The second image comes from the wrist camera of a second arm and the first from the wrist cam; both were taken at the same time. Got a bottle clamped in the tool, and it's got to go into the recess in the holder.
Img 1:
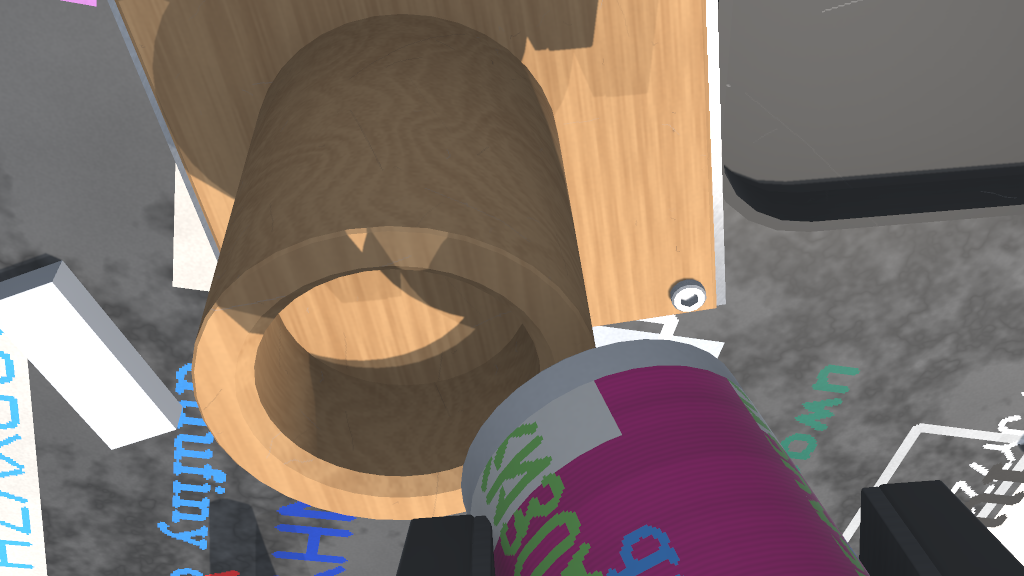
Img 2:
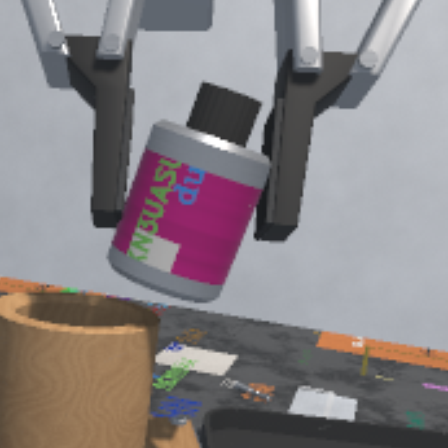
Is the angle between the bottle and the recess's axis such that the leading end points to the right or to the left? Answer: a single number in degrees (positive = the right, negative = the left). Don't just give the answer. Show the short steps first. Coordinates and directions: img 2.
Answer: Leading end at (160, 282)
50 mm back along its center line: (226, 106)
If it were straight, that would be at (183, 97)
The difference has a component of 43.9 px to the right
At about 3.79 px/mm, that's 43.9 / 3.79 = 11.6 mm
Its rear end leans asin(11.6 / 50) = 13° that way, so its leading end points to the left
Final answer: -13
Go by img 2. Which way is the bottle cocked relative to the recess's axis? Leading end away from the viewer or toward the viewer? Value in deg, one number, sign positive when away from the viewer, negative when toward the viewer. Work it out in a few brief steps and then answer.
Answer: If it were straight, the bottle would be seen about 80° from end-on
It's seen about 80° from end-on
Its rear end leans 80 - 80 = 0°
Final answer: 0
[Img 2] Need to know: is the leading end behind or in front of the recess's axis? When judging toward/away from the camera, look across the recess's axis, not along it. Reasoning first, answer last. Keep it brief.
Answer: Img 2: leading end at (160, 282), recess at (75, 309)
Img 1: leading end at (599, 442), recess at (398, 392)
Let g be the gap along the axis, d the offset away from img 2's camera, and s the offset to the right in img 2
s ≈ 23.5 mm
In img 2 it looks 9.9 mm out along the axis: 0.97 g + 0.23 d - 0.01 s = 9.9
In img 1 it looks 4.9 mm out along the axis: 0.7 g - 0.7 d - 0.13 s = 4.9
Solving: g = 10.6 mm, d = -0.7 mm
Final answer: In front
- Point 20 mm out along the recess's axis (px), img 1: (392, 523)
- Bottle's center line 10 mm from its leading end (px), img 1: (631, 508)
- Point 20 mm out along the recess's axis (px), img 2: (81, 241)
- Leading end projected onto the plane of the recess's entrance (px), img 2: (155, 318)
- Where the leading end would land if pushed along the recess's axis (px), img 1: (588, 378)
